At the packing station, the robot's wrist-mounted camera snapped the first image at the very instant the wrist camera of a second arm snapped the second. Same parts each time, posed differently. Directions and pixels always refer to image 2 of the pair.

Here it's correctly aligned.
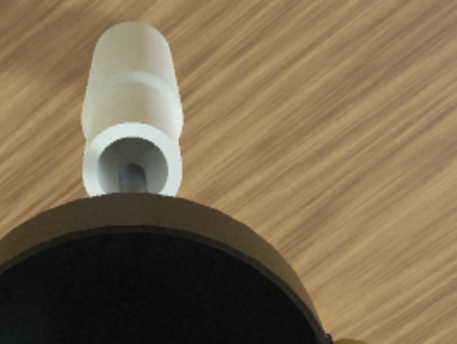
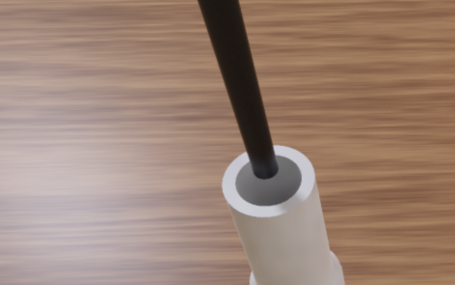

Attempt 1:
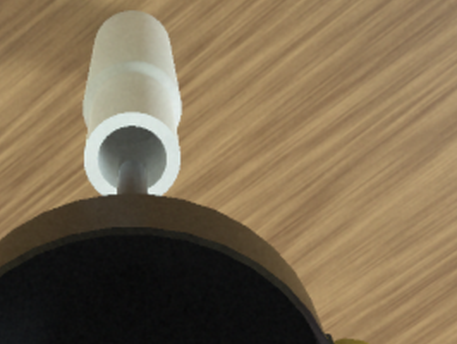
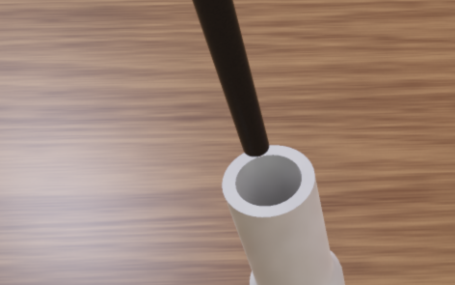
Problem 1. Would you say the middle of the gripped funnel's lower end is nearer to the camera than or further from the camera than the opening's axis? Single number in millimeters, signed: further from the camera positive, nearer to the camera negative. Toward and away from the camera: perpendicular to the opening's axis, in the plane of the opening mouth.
-0.4

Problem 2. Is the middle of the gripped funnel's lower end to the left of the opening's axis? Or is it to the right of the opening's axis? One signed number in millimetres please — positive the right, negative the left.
-0.6

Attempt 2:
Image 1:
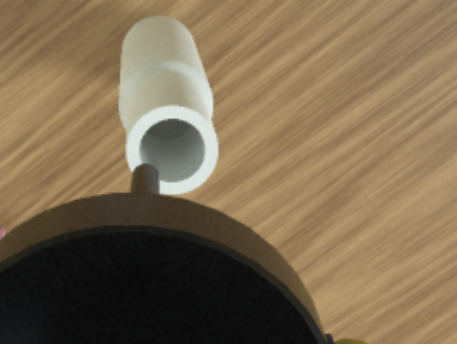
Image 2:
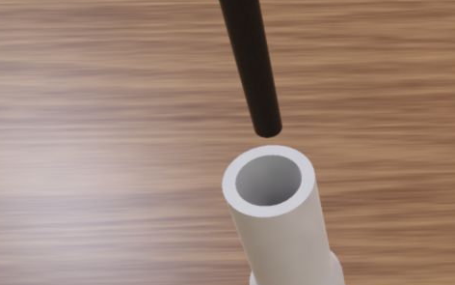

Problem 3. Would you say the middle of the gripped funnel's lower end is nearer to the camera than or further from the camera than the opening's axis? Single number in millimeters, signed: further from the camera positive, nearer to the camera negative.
-5.4

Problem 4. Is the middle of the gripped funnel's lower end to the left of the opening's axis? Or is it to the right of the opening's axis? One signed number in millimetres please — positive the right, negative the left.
+2.6
